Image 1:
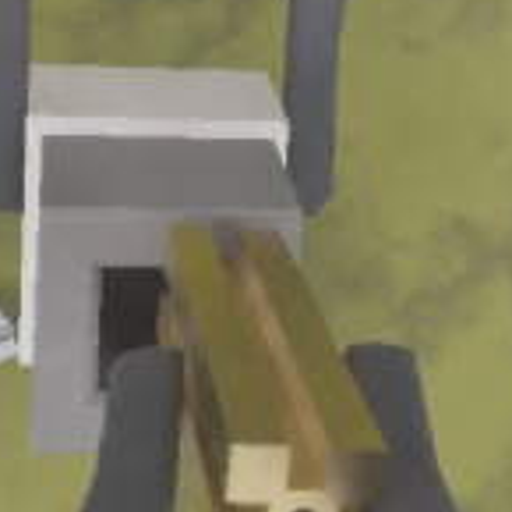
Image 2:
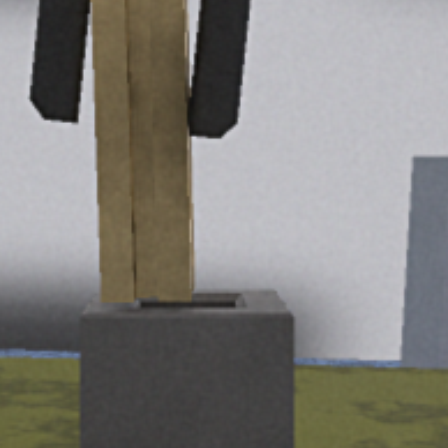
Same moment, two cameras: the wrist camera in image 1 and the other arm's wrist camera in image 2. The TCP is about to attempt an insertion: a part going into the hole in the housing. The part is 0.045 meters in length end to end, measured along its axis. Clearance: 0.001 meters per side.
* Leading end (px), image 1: x=217, y=281
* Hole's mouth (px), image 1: x=165, y=334
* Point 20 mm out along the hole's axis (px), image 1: x=181, y=440
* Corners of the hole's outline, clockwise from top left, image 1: x=101, y=270, x=235, y=271, x=228, y=396, x=96, y=396
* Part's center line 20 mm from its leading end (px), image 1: x=248, y=368
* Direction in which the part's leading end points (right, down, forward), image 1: [-0.15, -0.14, 0.98]
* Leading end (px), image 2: x=149, y=293
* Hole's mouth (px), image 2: x=187, y=300
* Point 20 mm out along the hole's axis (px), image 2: x=187, y=132
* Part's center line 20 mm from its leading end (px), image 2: x=144, y=118
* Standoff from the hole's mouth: 1.5 mm
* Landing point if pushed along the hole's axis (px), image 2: x=149, y=306
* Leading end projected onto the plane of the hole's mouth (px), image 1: x=216, y=275

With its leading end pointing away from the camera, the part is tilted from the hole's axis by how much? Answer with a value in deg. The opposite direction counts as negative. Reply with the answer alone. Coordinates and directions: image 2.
+3

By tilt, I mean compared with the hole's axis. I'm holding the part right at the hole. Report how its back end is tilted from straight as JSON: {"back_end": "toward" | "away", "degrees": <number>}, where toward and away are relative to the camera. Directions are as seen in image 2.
{"back_end": "toward", "degrees": 3}

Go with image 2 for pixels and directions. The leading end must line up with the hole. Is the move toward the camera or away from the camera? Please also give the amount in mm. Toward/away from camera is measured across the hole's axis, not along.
5.6 mm away

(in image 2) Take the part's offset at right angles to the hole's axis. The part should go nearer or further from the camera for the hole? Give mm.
Further, 5.6 mm.

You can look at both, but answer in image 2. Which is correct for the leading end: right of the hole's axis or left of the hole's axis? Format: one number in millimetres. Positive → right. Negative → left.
-4.3

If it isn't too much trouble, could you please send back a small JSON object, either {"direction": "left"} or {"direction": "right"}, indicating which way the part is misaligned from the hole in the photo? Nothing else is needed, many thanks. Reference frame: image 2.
{"direction": "left"}

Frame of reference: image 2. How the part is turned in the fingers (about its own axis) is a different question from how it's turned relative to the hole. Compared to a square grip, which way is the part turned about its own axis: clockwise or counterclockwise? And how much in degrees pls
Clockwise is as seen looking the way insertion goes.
7° clockwise

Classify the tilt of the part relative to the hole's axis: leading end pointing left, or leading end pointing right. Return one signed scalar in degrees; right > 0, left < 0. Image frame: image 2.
+1

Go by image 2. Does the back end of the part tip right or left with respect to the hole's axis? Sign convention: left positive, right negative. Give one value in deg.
+1

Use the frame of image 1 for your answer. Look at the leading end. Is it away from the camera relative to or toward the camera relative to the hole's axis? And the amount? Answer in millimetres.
4.6 mm toward

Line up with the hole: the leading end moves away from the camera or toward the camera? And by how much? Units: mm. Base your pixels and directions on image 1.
4.6 mm away

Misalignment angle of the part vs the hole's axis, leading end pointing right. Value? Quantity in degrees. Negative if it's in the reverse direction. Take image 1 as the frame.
-2

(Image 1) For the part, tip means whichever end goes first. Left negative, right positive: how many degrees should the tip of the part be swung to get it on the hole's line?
2°
